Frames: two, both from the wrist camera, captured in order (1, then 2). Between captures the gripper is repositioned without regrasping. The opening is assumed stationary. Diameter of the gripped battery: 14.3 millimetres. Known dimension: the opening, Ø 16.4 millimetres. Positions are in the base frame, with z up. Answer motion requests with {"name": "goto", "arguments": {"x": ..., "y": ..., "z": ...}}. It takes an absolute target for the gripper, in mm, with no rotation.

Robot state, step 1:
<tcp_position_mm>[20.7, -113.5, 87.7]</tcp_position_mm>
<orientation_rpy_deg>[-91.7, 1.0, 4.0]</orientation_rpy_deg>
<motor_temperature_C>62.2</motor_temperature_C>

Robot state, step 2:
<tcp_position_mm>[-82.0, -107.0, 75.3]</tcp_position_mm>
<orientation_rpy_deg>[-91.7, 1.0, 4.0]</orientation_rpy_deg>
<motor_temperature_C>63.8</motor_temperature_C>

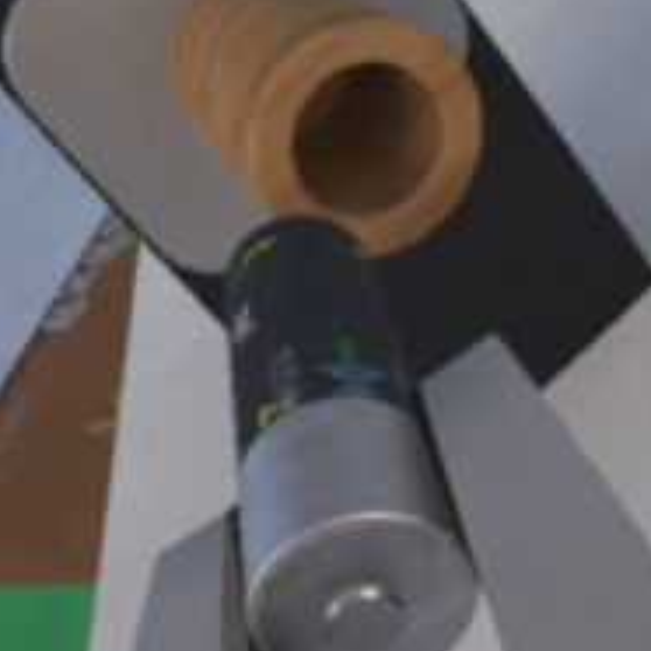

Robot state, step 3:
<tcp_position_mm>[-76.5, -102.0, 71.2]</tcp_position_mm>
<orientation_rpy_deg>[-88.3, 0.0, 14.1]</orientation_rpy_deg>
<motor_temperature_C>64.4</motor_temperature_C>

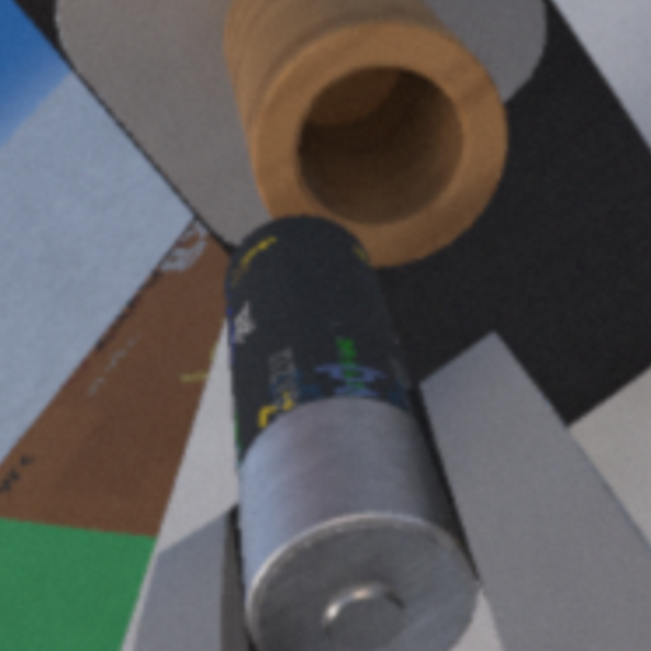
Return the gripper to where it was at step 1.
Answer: {"name": "goto", "arguments": {"x": 20.7, "y": -113.5, "z": 87.7}}
